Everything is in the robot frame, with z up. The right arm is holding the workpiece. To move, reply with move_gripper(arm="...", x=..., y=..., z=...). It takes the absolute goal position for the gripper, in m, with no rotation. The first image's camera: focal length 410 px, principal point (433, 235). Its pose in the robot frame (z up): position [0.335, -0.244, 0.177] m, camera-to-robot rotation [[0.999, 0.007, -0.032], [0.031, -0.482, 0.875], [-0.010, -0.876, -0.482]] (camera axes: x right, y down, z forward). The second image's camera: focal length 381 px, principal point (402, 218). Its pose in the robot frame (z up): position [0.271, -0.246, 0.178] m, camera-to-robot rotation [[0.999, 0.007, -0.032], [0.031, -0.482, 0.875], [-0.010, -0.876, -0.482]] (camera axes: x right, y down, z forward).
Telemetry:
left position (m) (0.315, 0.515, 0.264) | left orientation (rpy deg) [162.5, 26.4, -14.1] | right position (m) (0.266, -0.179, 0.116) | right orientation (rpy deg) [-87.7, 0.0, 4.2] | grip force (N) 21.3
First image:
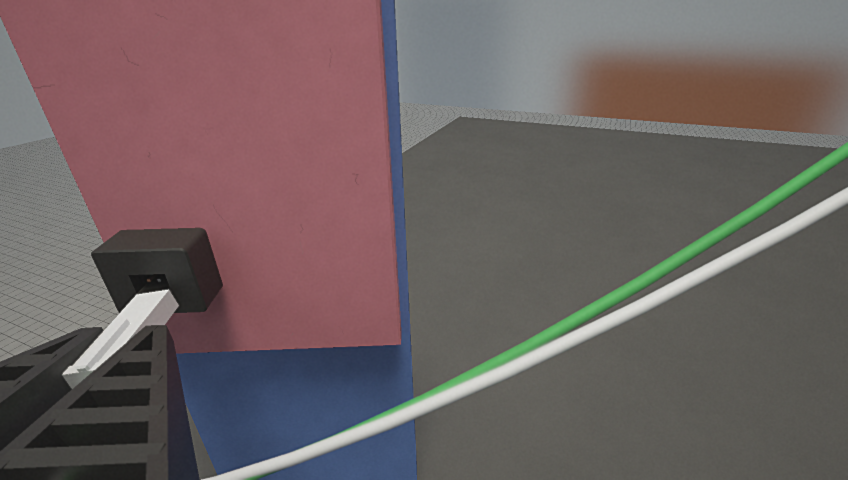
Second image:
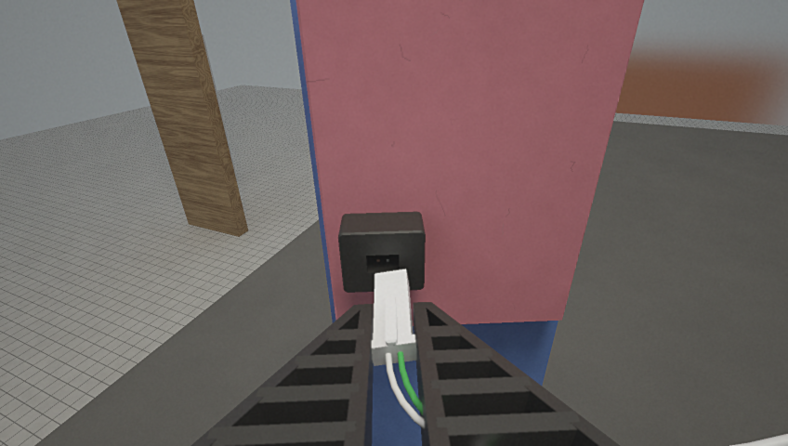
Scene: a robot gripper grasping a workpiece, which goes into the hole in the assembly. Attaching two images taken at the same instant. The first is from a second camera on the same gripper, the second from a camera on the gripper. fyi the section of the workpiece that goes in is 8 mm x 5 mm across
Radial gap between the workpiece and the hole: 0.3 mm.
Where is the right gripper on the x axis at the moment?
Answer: 0.266 m
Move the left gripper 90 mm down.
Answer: move_gripper(arm="left", x=0.315, y=0.515, z=0.174)
